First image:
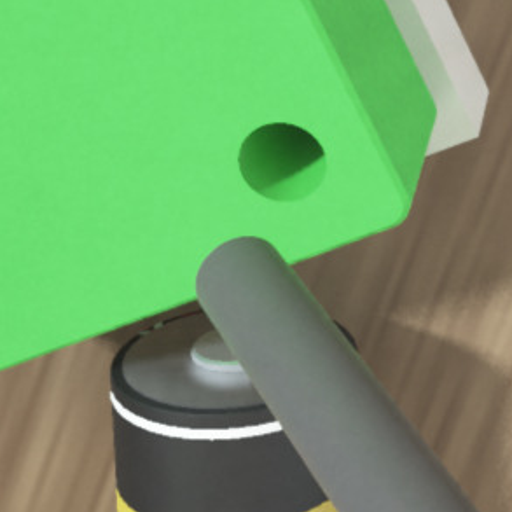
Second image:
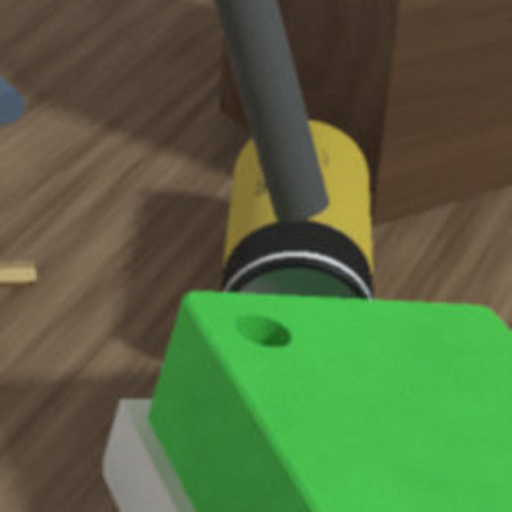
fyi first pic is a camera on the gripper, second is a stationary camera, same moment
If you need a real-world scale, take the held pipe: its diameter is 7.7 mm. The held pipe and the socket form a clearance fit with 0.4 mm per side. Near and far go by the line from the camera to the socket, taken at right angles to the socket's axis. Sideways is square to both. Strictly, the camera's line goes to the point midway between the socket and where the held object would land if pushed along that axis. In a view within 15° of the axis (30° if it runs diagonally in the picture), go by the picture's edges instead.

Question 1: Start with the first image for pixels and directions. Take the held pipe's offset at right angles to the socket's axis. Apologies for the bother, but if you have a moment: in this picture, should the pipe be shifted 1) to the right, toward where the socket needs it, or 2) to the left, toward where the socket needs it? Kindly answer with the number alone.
2
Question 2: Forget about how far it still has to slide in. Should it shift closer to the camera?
Yes
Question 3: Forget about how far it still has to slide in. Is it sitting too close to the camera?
No
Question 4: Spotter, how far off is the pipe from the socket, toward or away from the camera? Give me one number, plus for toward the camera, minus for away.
-1 mm
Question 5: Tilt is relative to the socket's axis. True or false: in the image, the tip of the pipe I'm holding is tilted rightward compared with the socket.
False
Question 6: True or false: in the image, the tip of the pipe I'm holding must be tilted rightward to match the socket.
True
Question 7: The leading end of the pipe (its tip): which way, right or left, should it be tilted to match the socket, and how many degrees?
Right, 28.4°
